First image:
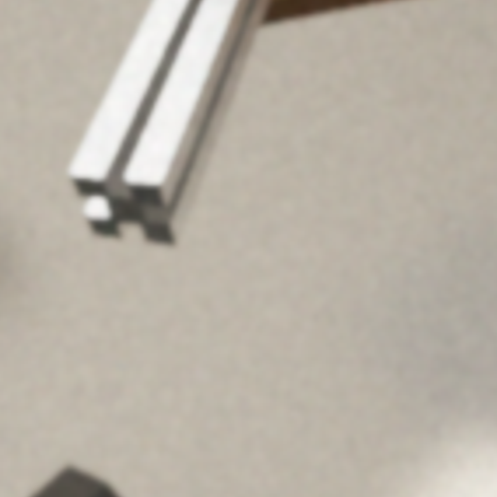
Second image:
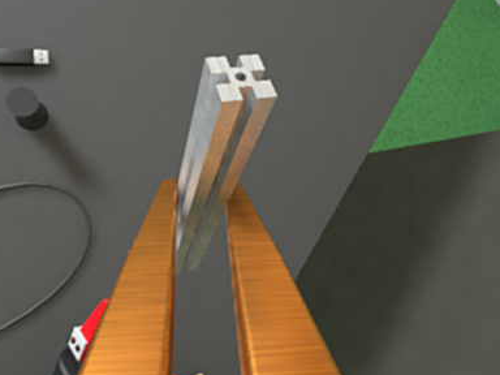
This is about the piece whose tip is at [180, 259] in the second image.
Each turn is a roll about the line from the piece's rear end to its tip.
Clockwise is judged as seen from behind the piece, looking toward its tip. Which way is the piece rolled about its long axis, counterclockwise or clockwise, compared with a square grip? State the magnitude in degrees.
Counterclockwise, 13°
